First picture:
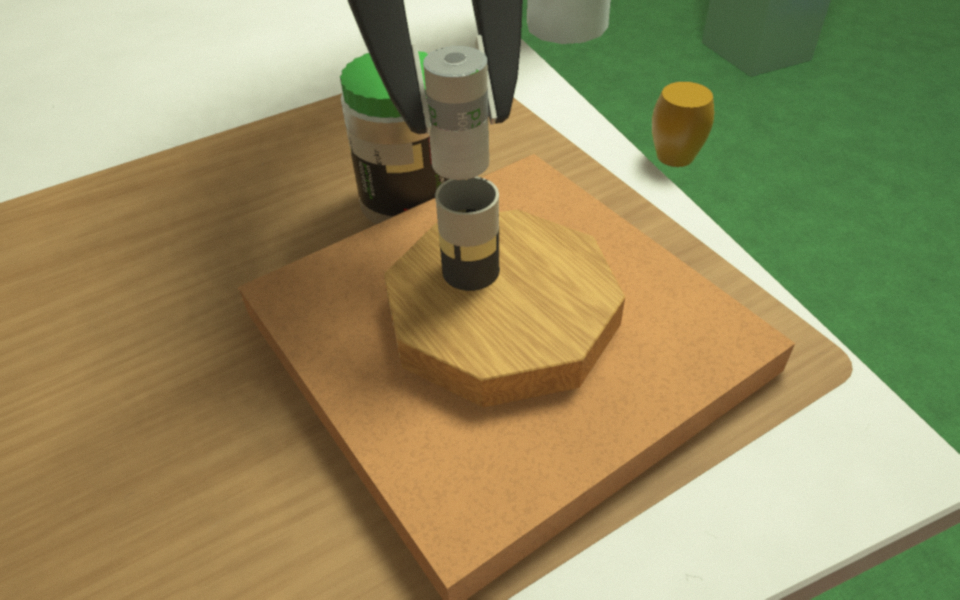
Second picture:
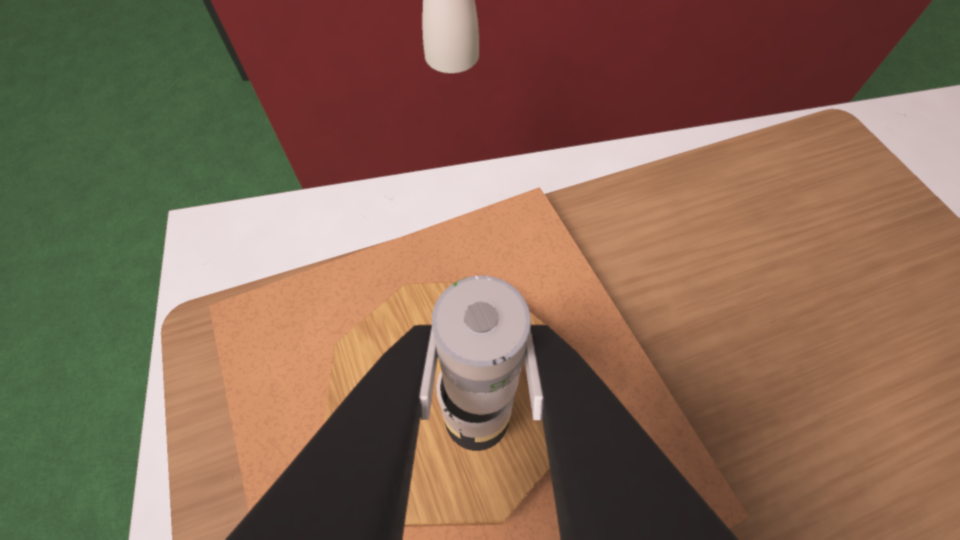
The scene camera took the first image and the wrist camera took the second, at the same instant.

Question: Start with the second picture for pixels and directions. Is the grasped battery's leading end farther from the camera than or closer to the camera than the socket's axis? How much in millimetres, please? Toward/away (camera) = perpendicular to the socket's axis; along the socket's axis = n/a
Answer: closer, 2 mm
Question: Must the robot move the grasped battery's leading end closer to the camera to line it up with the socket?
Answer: no
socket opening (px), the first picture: [467, 194]
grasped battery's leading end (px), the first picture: [460, 163]
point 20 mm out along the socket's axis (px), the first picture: [465, 158]
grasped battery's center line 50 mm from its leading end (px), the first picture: [455, 60]
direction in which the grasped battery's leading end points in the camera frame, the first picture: [0.03, 0.70, 0.71]
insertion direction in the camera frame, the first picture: [0.03, 0.70, 0.71]
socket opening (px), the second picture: [476, 386]
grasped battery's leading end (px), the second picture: [480, 376]
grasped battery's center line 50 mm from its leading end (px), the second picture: [481, 318]
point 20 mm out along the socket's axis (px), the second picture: [475, 369]
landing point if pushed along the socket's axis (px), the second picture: [480, 390]
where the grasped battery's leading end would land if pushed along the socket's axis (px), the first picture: [462, 193]
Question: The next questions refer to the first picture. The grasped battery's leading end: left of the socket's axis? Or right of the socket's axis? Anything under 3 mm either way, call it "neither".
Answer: neither
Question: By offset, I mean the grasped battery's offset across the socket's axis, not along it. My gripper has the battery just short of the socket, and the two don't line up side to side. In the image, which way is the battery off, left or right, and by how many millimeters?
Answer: Left, 2 mm
